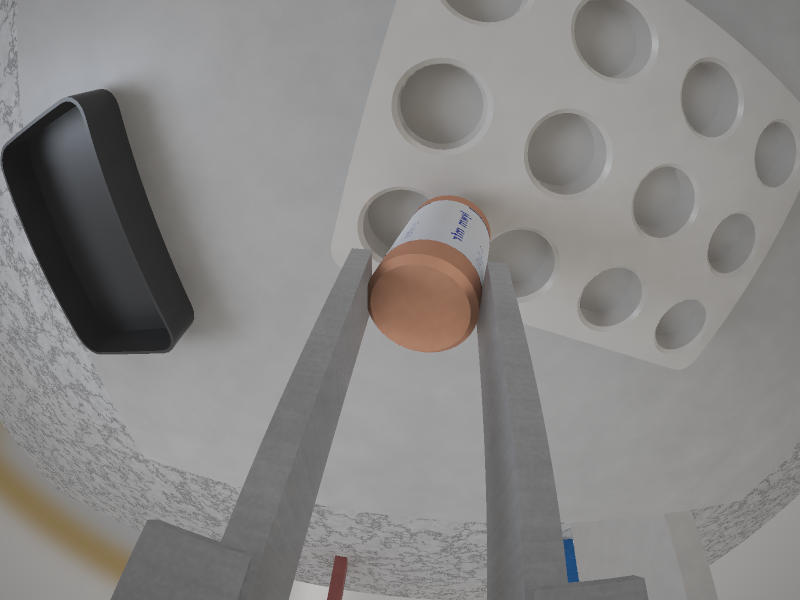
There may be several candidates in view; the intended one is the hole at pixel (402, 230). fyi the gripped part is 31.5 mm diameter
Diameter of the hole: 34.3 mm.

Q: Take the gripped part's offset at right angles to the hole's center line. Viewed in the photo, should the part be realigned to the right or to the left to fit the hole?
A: Left

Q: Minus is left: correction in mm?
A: -19.5 mm

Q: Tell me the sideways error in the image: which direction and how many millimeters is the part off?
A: Right, 19.5 mm

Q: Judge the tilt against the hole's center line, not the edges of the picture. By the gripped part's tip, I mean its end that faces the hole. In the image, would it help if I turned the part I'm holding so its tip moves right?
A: No

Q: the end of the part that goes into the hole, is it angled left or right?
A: right

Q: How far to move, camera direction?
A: 4.4 mm away from the camera.

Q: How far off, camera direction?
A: 4.4 mm too close to the camera.
